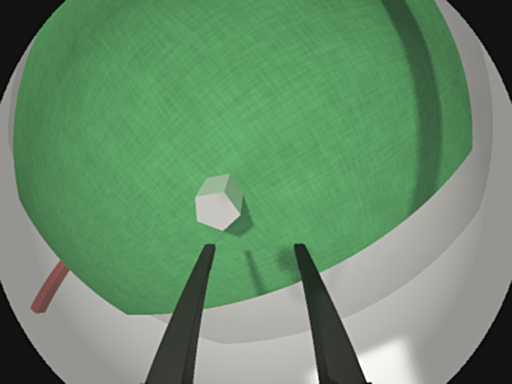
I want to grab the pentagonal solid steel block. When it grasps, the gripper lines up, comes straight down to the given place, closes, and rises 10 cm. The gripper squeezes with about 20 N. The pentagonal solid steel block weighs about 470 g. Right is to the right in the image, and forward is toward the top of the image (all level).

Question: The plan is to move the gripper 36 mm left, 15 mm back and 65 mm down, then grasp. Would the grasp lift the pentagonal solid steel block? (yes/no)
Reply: no

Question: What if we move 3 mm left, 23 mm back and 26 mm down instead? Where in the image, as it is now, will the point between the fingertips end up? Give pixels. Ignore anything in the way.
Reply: [251, 243]

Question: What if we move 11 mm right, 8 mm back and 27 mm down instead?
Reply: [266, 231]

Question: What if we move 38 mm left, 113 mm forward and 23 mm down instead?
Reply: [197, 89]

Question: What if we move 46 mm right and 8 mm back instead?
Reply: [309, 250]

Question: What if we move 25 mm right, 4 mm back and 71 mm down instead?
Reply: [276, 202]

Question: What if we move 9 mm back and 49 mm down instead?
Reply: [254, 217]

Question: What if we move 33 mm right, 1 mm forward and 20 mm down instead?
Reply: [292, 227]

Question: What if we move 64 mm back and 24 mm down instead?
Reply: [254, 268]
